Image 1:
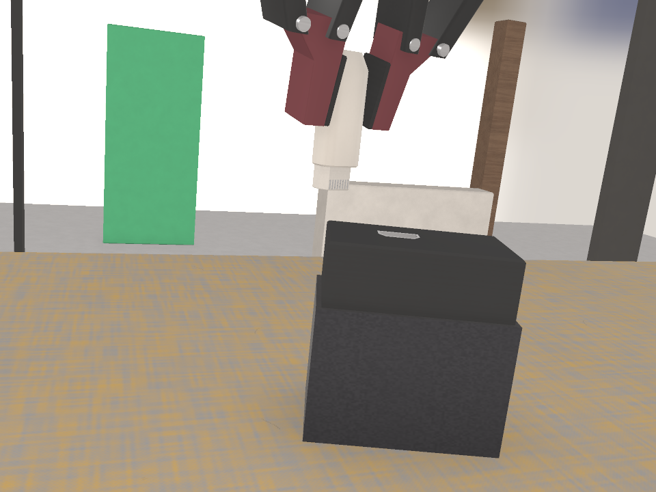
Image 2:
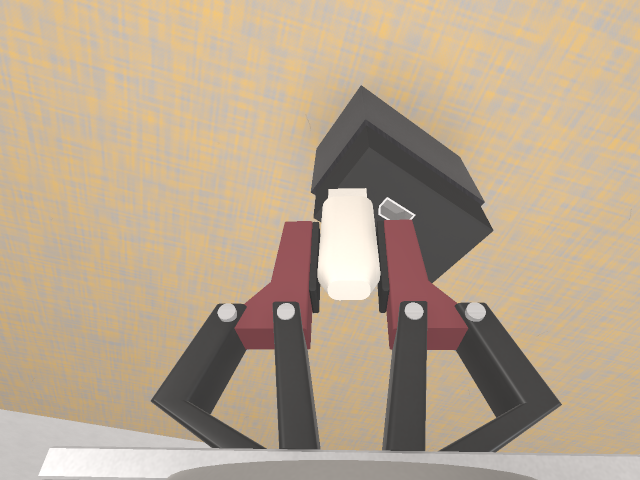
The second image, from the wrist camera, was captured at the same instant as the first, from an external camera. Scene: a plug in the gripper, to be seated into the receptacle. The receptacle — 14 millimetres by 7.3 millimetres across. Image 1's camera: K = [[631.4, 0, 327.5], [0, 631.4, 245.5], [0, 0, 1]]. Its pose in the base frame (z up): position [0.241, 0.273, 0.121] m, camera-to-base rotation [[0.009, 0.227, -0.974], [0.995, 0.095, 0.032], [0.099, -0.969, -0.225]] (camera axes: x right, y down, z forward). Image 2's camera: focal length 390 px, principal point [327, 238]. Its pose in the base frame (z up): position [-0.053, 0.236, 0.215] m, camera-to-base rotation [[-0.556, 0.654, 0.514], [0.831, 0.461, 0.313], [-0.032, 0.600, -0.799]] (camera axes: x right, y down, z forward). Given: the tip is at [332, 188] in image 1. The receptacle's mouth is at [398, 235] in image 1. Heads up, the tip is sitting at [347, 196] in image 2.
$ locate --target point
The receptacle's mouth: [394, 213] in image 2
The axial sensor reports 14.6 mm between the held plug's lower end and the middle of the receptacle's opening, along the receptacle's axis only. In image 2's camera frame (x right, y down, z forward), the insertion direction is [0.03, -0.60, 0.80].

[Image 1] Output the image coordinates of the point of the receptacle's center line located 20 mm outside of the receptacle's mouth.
[405, 182]
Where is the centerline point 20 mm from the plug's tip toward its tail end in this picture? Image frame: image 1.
[338, 134]
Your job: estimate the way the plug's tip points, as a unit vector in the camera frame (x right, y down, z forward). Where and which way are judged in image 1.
[-0.10, 0.97, 0.22]
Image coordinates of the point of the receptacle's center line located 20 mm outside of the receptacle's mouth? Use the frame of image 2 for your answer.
[400, 241]
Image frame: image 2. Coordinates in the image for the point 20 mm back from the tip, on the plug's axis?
[347, 227]
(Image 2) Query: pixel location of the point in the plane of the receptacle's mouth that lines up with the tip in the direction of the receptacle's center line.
[347, 177]
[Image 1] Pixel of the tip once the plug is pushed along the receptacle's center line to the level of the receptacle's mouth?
[328, 227]
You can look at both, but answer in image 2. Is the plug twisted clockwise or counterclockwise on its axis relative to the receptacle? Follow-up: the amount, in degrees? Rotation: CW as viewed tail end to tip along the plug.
36° counterclockwise
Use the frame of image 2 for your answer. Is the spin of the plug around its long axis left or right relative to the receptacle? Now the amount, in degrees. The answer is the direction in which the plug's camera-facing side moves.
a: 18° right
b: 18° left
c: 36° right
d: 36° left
d
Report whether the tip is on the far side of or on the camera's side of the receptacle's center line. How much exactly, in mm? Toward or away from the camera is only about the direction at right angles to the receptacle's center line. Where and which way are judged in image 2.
19.8 mm to the camera's side
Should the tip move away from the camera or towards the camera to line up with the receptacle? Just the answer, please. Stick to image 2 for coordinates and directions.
away
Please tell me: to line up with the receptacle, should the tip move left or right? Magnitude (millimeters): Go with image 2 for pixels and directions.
17.8 mm right
